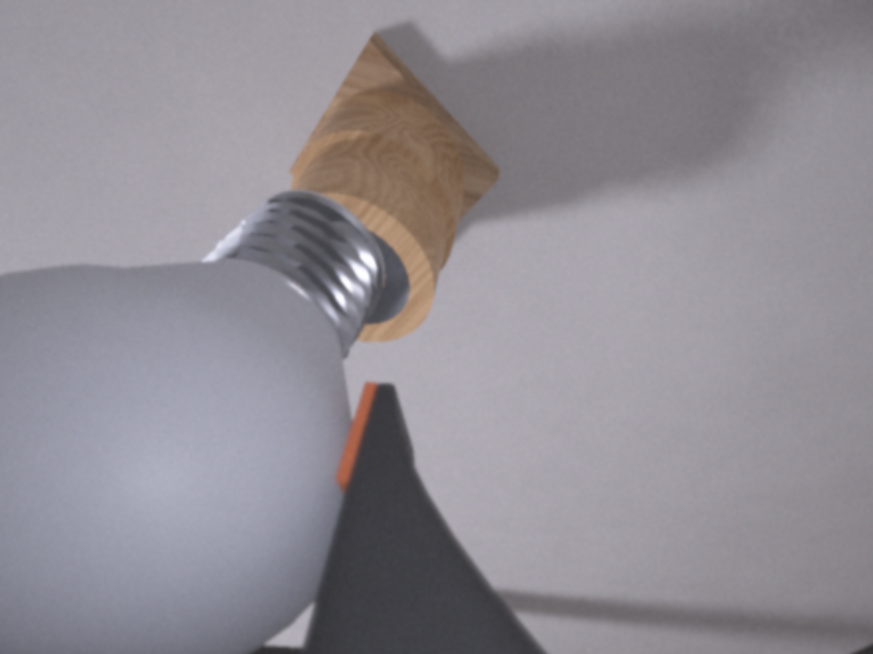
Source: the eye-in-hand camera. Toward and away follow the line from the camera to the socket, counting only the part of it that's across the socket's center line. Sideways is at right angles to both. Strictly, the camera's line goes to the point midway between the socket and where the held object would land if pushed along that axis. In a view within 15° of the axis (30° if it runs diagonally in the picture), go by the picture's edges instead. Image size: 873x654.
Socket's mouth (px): (352, 277)
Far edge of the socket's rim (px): (334, 315)
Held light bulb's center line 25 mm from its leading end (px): (267, 330)
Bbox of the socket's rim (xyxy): [292, 221, 409, 324]
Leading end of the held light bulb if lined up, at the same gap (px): (335, 319)
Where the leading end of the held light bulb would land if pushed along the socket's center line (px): (344, 213)

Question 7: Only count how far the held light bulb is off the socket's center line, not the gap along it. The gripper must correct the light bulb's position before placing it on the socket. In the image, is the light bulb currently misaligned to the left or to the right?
To the left

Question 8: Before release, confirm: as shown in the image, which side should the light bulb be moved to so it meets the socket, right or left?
Right

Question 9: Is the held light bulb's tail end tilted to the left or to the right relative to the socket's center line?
Left

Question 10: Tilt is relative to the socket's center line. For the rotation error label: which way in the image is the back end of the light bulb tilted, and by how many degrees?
Left, 6°

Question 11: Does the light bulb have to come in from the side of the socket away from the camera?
No

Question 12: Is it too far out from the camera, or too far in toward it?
Too far in toward the camera, 14.0 mm.
